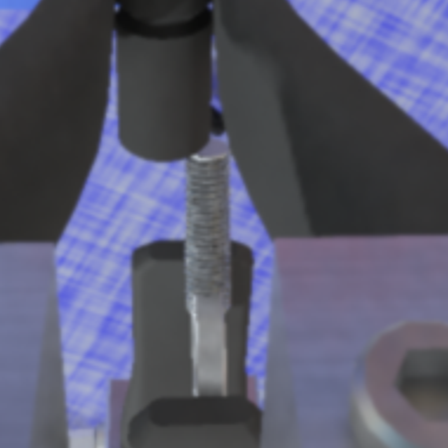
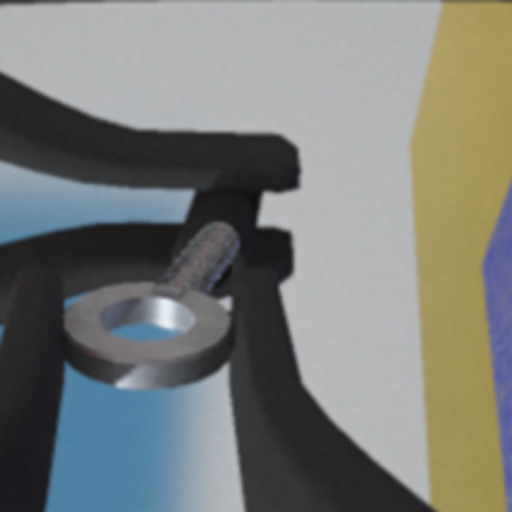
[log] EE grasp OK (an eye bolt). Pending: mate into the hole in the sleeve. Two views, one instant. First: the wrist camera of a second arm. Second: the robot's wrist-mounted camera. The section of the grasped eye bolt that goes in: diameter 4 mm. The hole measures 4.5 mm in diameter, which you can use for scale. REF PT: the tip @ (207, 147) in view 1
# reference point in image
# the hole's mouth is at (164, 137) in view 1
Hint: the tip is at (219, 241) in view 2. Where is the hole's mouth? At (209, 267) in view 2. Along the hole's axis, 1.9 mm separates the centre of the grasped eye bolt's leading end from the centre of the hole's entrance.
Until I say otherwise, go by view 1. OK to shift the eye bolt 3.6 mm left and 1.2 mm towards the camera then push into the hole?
No. Tilt the eye bolt's back end 11° away from the camera, pivoting on its tip. Then make that move, and push it straight in.
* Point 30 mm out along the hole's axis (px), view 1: (165, 398)
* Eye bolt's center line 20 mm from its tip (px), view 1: (208, 353)
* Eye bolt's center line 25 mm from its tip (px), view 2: (121, 363)
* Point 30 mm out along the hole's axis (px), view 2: (163, 437)
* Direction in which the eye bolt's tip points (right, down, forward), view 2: [0.33, -0.44, 0.83]
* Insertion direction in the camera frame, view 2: [0.14, -0.48, 0.87]
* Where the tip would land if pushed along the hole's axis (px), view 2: (221, 233)
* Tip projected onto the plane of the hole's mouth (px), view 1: (207, 128)

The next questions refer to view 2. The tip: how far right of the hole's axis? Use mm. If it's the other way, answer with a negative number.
+0.3

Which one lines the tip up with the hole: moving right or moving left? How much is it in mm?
Left, 0.3 mm
